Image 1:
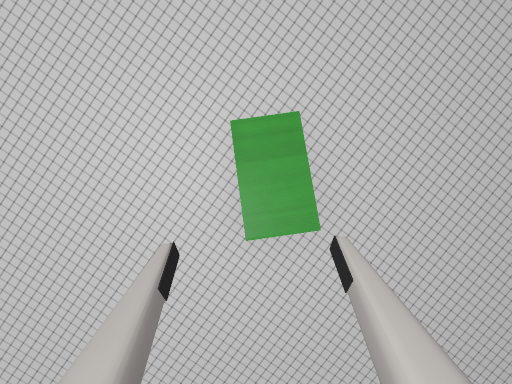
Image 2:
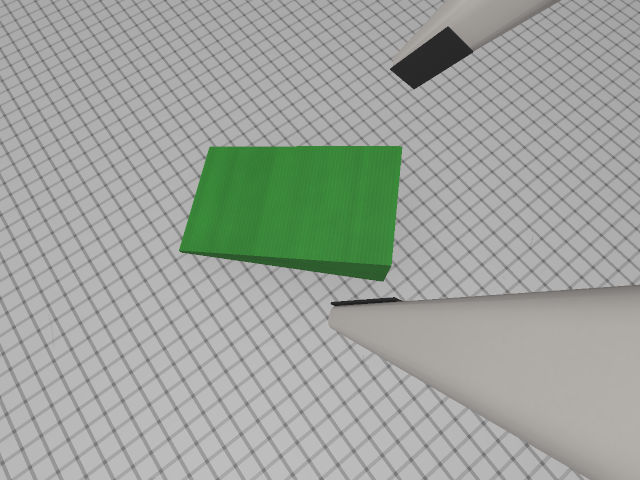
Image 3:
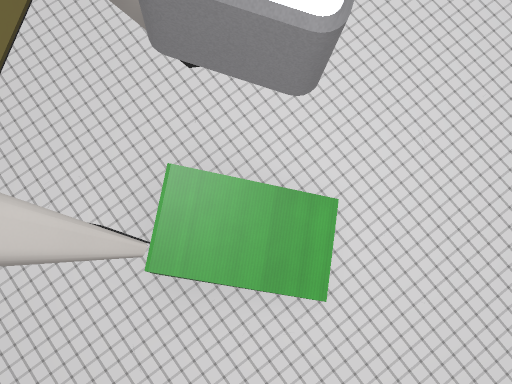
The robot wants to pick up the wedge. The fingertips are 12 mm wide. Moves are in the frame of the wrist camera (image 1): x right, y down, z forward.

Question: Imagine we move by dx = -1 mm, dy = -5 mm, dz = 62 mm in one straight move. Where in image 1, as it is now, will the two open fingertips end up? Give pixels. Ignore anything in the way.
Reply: (204, 221) and (302, 217)

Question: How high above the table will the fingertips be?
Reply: 13 mm

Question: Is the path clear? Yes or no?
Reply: No
